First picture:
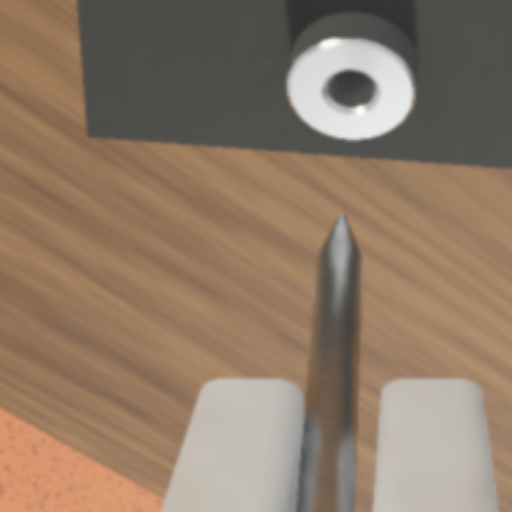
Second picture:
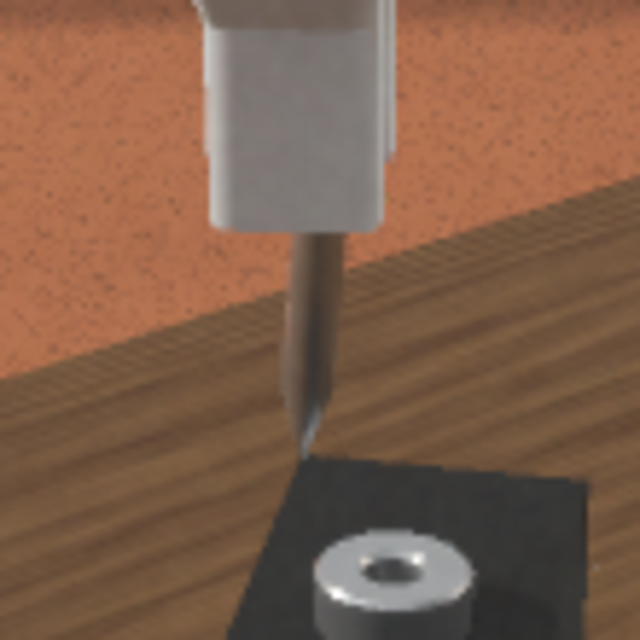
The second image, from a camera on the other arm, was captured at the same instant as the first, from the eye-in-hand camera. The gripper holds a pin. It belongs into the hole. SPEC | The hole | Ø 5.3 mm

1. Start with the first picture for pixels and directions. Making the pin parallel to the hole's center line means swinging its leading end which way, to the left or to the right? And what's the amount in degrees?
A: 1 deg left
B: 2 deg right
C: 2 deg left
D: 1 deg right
B
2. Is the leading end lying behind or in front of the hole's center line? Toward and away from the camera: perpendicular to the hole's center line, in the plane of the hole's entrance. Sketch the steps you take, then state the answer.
The first picture: leading end at (342, 215), hole at (351, 92)
The second picture: leading end at (302, 454), hole at (393, 567)
Let g be the gap along the axis, d the offset away from the first picture's camera, and s the offset to the right in the first picture
s ≈ 0.6 mm
In the first picture it looks 13.0 mm out along the axis: 0.64 g + 0.77 d = 13.0
In the second picture it looks -8.1 mm across the axis (right is positive): -0.98 d - 0.19 s = -8.1
Solving: g = 10.5 mm, d = 8.1 mm
Answer: Behind
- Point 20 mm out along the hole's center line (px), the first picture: (335, 224)
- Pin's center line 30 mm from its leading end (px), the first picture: (329, 444)
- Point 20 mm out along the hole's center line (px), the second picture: (394, 362)
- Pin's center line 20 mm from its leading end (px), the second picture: (318, 251)
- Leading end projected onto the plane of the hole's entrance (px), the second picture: (302, 559)
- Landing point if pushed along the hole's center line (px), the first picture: (350, 148)
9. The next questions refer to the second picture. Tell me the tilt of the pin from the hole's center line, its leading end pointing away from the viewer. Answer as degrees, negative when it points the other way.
3
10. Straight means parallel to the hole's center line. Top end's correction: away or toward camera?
away
